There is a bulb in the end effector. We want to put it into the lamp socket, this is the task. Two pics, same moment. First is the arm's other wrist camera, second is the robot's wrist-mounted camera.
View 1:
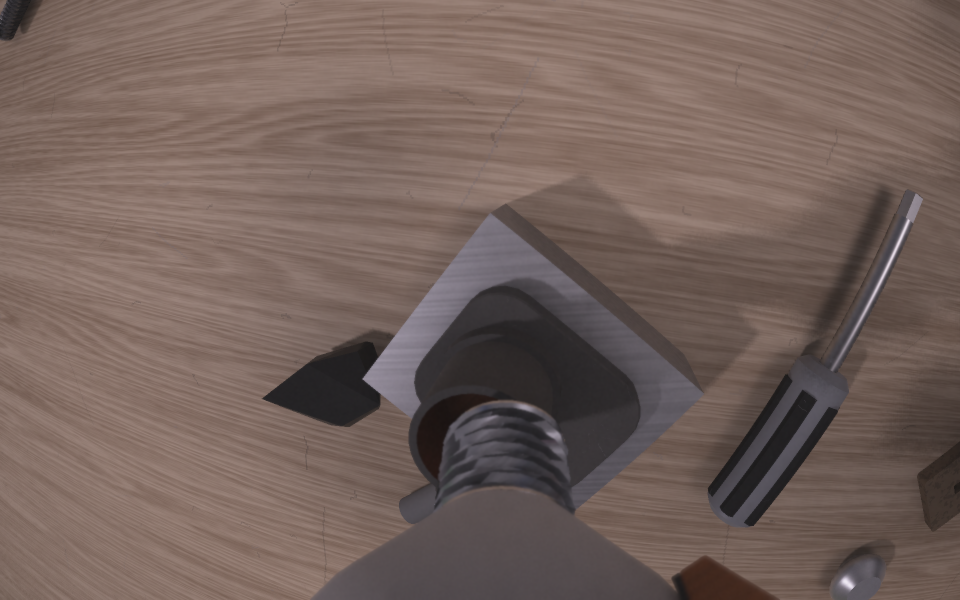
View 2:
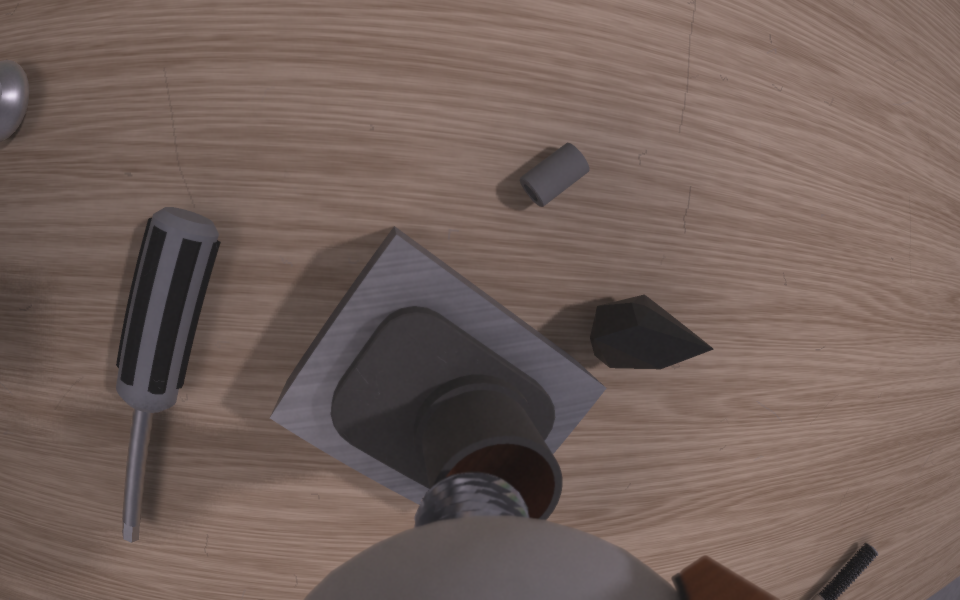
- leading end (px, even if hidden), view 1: [505, 446]
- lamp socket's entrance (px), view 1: [475, 448]
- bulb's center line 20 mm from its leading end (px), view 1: [503, 516]
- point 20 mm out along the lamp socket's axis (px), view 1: [455, 502]
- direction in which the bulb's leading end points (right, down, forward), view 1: [0.06, -0.40, 0.91]
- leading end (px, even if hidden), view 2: [471, 518]
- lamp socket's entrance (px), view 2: [498, 494]
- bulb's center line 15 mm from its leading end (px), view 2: [474, 553]
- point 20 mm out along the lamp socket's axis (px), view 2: [520, 547]
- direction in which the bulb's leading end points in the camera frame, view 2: [-0.06, -0.08, 1.00]
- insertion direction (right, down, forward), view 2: [-0.18, -0.22, 0.96]
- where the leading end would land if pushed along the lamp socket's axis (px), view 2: [469, 509]
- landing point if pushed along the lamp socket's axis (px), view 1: [507, 437]
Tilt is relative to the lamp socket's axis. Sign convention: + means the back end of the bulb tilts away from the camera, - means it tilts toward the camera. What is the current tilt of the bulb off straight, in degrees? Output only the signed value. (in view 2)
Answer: -9.8
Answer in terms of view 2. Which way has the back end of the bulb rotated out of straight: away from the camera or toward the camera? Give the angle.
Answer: Toward the camera, 9.8°
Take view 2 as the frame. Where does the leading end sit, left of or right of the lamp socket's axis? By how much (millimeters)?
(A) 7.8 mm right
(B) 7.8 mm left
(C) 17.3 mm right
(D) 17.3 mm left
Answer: B
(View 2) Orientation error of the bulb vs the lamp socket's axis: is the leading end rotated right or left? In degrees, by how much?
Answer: 4.7° right
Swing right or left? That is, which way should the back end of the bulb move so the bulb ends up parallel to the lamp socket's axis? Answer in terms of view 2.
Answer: right
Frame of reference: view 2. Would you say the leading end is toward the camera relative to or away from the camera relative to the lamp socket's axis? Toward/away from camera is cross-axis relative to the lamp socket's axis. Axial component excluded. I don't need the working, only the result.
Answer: away
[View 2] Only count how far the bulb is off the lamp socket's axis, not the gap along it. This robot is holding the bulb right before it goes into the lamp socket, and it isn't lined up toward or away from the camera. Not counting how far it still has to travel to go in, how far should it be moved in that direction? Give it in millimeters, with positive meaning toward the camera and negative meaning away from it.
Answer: +1.6 mm
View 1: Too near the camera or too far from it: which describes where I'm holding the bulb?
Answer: Too near the camera.
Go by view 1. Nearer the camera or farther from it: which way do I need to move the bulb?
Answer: Farther from it.
